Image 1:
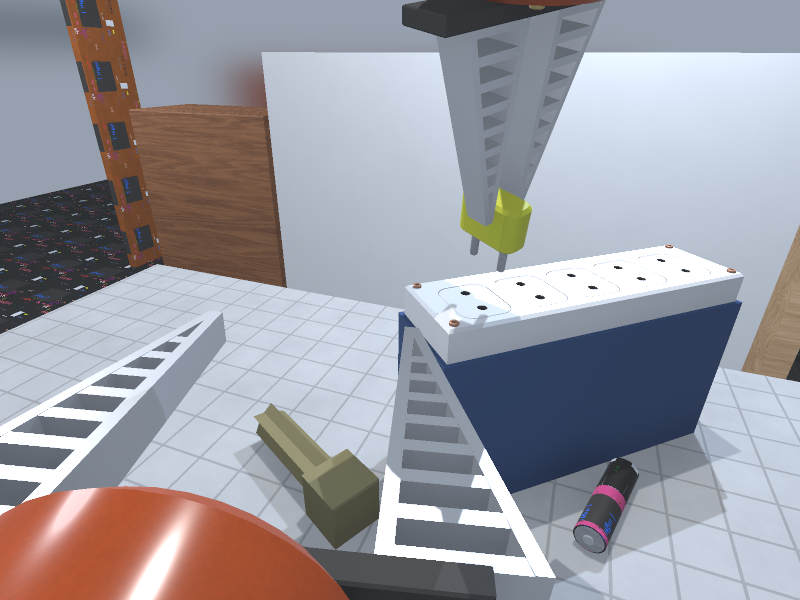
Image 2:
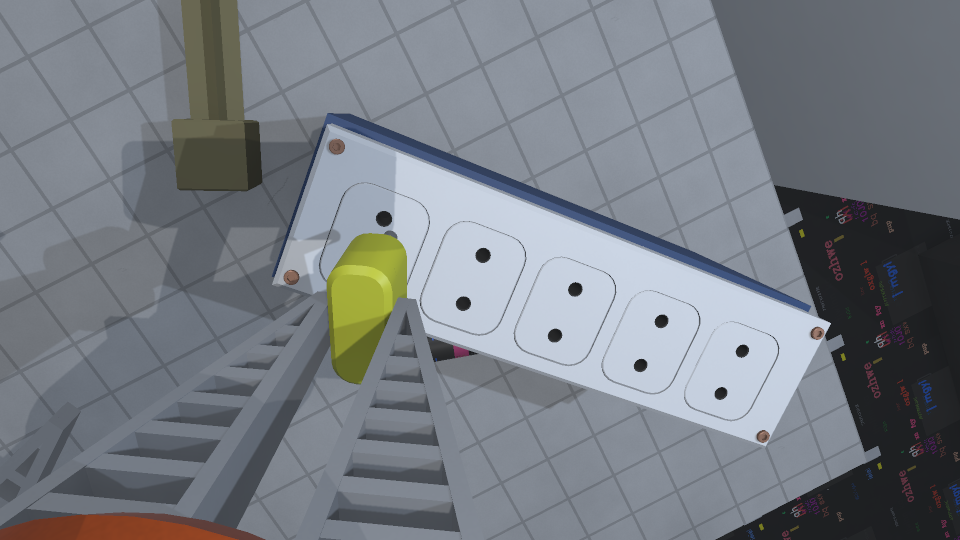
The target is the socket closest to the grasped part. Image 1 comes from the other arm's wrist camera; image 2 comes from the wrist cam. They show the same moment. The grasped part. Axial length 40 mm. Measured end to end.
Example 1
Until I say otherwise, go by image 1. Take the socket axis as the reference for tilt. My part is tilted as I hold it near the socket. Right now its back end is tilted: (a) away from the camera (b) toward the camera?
b

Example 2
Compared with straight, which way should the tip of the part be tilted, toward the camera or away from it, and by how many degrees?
Toward the camera, 16°

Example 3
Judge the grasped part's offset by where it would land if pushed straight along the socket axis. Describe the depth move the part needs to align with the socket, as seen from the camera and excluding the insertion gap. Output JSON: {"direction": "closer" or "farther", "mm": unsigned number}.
{"direction": "closer", "mm": 3}

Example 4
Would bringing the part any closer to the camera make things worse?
No

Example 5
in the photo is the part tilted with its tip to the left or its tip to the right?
left

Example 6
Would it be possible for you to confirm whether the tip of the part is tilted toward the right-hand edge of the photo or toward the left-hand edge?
It is tilted toward the left-hand edge.

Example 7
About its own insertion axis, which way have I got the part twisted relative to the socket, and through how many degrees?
Counterclockwise, through 19 degrees.

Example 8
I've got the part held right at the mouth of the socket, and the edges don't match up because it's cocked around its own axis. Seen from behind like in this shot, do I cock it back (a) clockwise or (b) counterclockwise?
a

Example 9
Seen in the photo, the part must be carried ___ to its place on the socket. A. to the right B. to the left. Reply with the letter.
B
